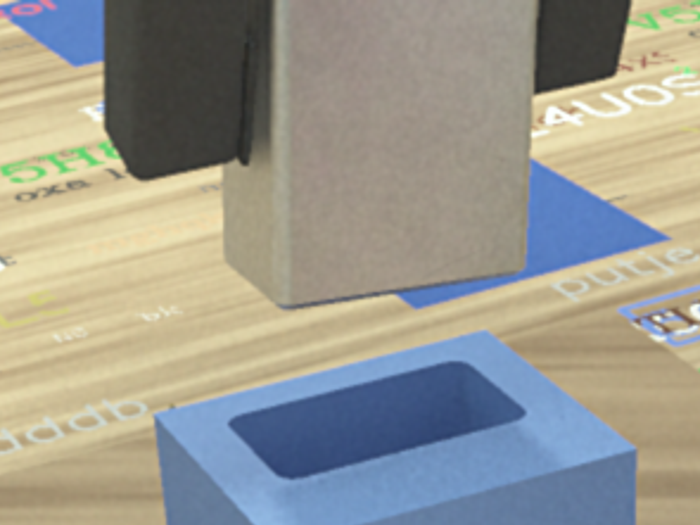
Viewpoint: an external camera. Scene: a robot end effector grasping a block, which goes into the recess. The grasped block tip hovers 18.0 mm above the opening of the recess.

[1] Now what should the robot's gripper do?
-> Tilt the block's top 4° left and 3° towards the camera, pivoting on its lower end. Shift the block 1 mm left and 1 mm away from the camera. Then push it straight in.

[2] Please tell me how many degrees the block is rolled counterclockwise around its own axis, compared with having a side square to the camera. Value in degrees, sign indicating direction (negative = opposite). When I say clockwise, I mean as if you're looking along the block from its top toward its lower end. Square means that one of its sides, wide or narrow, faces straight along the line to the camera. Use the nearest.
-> 25

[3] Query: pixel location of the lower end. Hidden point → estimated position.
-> (374, 270)

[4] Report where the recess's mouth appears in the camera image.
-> (376, 417)

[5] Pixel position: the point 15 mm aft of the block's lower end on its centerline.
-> (375, 132)

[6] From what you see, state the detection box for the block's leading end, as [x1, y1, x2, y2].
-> [228, 231, 520, 311]

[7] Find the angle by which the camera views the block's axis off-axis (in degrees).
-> 71

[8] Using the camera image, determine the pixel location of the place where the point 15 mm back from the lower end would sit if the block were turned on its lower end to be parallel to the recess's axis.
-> (366, 135)
